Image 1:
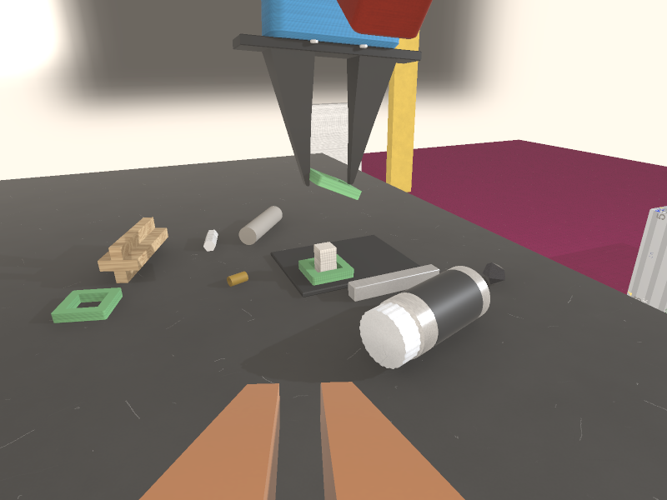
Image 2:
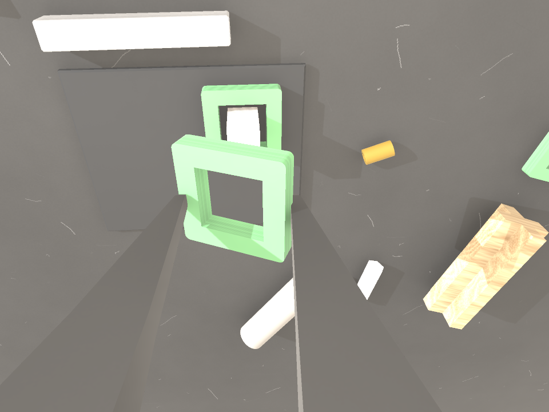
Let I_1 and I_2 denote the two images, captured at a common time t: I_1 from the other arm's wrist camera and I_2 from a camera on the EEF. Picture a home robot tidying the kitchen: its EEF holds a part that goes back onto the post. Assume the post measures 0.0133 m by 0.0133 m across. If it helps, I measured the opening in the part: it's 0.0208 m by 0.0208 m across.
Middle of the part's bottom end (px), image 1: (329, 187)
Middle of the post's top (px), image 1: (325, 246)
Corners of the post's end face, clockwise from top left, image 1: (313, 244), (329, 241), (336, 247), (320, 250)
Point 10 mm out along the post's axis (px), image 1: (324, 233)
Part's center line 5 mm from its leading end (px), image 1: (331, 180)
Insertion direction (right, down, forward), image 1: [0.02, 0.92, 0.38]
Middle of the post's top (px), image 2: (243, 143)
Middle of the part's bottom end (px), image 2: (239, 193)
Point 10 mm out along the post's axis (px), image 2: (244, 155)
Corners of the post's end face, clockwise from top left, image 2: (226, 129), (259, 128), (260, 157), (228, 158)
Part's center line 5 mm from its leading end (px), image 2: (232, 202)
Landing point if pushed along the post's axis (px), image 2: (239, 128)
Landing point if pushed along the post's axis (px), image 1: (330, 248)
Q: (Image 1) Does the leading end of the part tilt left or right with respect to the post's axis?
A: Left
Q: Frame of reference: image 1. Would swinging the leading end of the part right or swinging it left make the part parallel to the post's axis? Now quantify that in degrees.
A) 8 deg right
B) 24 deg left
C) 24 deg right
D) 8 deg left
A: C
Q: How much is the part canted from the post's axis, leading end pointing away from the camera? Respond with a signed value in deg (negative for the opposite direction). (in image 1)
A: -9
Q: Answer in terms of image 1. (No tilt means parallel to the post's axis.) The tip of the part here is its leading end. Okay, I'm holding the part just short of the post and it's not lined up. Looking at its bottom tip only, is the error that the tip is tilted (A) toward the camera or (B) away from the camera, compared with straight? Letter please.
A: A
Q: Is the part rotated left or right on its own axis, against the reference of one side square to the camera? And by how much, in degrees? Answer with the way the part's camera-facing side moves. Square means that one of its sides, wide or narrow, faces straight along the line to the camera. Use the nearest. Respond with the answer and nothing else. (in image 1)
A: 26 deg right
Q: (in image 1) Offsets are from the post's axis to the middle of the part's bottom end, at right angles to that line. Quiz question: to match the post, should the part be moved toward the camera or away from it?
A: Away from it
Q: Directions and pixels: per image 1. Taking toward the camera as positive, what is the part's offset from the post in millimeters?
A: 5.7 mm
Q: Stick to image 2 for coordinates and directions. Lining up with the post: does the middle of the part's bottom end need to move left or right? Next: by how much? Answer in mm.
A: 1.8 mm right
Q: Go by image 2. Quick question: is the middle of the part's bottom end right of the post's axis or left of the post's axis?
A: Left
